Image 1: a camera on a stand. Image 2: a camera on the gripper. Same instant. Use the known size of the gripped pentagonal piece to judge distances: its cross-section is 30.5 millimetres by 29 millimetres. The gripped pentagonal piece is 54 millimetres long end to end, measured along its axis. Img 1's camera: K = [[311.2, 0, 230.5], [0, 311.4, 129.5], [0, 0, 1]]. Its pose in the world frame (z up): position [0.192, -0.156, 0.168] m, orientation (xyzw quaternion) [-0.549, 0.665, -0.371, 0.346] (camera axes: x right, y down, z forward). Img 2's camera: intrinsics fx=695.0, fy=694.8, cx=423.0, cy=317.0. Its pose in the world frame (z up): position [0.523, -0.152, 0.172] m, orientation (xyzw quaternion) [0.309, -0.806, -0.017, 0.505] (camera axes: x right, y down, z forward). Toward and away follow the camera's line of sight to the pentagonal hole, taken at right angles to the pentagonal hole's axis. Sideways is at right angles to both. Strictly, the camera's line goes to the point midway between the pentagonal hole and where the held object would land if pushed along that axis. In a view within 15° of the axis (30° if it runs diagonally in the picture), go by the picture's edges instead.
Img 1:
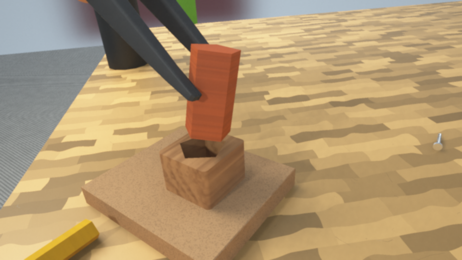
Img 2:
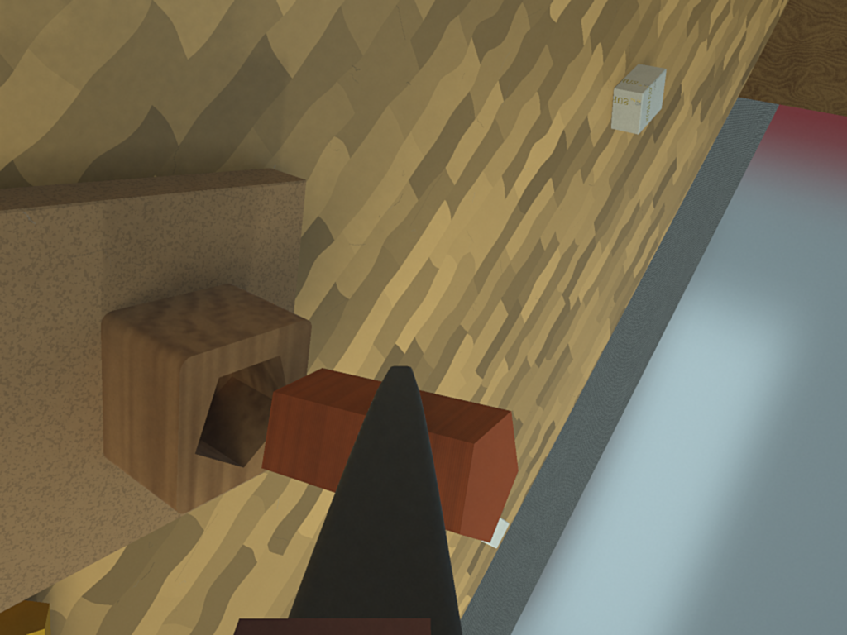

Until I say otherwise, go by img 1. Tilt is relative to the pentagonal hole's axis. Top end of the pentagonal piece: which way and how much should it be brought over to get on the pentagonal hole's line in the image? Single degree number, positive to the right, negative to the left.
-11°
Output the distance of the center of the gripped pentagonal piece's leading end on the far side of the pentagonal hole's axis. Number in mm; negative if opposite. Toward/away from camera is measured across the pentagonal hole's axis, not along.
-4
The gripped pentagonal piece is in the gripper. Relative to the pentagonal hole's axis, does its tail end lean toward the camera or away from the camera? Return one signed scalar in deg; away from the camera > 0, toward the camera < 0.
5
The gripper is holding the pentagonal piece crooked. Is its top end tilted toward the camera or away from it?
away
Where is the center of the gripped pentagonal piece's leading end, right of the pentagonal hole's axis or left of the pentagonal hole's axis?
Right
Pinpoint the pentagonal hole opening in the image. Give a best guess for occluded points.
(202, 146)
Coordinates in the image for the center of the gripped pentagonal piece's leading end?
(207, 131)
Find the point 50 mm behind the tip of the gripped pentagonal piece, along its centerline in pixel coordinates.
(215, 55)
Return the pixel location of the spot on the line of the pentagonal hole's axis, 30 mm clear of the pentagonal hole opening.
(197, 106)
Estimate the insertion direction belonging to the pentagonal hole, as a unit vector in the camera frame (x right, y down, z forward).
[0.05, 0.87, 0.49]
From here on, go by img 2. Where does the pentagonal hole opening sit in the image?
(247, 413)
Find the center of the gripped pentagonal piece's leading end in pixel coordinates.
(301, 425)
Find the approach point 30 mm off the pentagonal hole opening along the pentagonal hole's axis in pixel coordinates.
(332, 464)
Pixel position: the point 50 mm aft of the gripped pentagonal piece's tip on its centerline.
(475, 475)
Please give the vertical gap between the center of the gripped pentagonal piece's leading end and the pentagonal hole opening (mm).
13 mm
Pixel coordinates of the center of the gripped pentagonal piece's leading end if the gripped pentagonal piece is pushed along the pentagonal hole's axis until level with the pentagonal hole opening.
(265, 405)
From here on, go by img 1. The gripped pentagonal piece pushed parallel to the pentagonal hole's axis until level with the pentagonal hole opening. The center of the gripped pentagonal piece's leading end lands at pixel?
(209, 148)
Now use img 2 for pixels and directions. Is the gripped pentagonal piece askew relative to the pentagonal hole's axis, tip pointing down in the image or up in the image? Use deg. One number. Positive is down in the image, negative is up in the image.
11
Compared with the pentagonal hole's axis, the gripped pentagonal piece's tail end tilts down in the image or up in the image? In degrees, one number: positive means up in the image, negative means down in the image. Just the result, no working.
11
